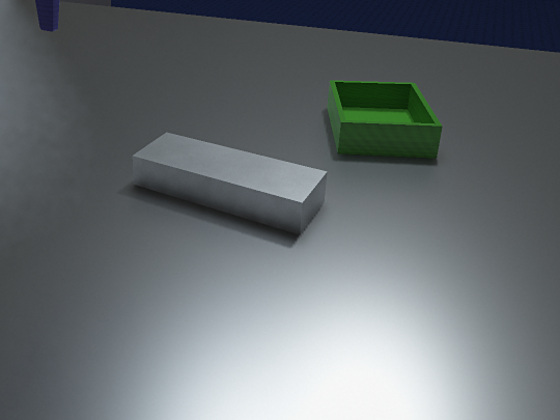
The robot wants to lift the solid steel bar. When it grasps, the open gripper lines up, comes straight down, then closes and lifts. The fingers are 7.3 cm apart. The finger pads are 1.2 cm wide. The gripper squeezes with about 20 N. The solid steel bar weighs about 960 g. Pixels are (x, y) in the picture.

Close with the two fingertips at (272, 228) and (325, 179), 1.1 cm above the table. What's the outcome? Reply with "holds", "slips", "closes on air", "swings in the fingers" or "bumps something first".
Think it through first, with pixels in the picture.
Way in: clear.
The fingers overlap it by 1.2 cm from their tips.
Width at the pads: 4.5 cm
Once gripped, the pads press on it head-on.
Weight: about 960 g
Center of mass: (226, 178), 5.5 cm horizontally from the middle of where it's gripped
That's more twist than the pads can resist.
Answer: swings in the fingers
